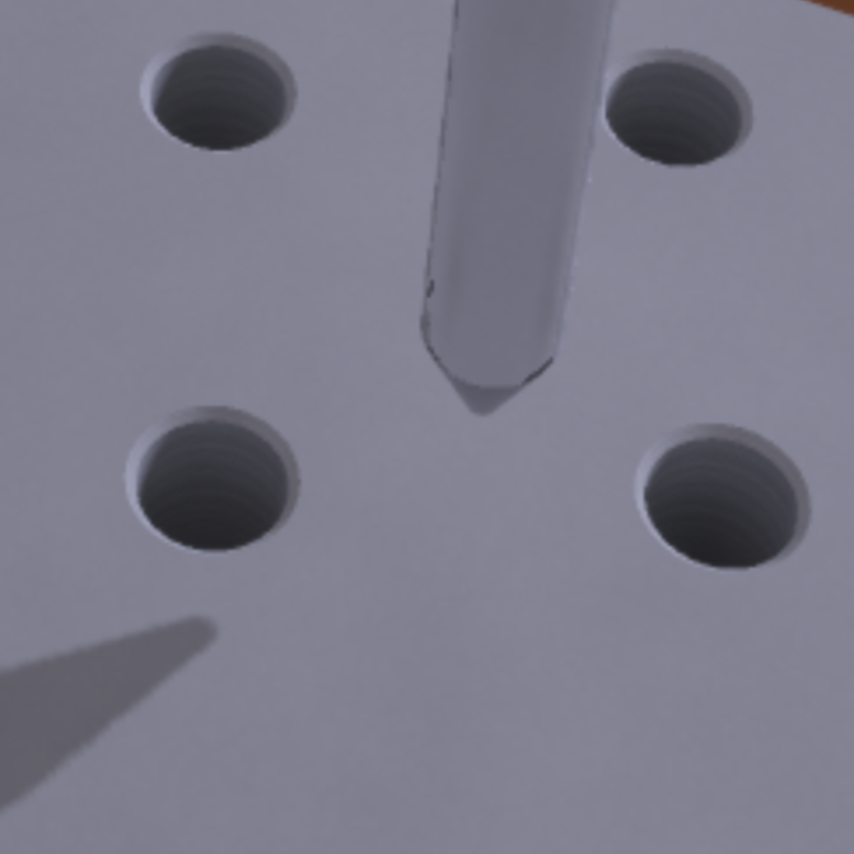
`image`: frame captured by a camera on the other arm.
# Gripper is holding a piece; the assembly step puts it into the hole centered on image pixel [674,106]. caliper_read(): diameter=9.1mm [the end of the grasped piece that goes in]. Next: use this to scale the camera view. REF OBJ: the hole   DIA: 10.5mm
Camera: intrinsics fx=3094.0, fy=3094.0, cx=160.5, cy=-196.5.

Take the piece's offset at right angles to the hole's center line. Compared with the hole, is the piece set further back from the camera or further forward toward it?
Further forward

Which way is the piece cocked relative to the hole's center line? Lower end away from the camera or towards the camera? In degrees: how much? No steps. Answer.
1.3° away
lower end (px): (481, 401)
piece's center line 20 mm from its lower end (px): (507, 213)
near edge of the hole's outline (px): (665, 158)
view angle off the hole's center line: 41.8°
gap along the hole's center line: 10.9 mm
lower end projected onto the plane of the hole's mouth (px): (466, 495)
